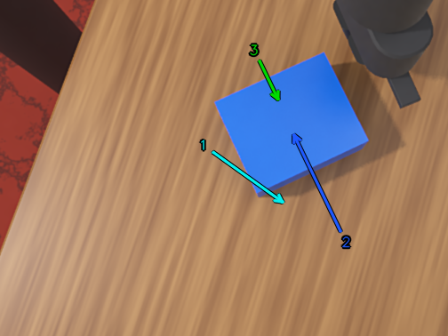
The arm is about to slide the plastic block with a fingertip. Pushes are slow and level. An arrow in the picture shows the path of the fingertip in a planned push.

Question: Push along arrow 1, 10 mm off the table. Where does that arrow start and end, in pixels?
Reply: From (213, 152) to (282, 201)

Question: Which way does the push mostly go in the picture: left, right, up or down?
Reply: right

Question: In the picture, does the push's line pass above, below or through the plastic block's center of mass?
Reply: Below it

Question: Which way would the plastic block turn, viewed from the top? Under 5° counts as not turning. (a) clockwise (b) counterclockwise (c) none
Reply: b
